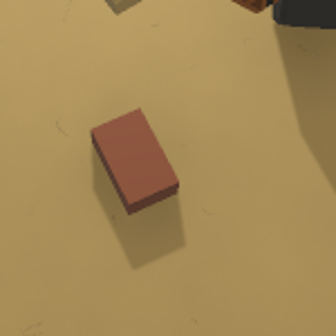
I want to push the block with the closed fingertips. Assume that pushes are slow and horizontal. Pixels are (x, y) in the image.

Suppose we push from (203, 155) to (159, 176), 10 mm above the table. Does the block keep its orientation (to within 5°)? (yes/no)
no

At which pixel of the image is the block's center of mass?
(134, 161)

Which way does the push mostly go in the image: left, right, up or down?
left
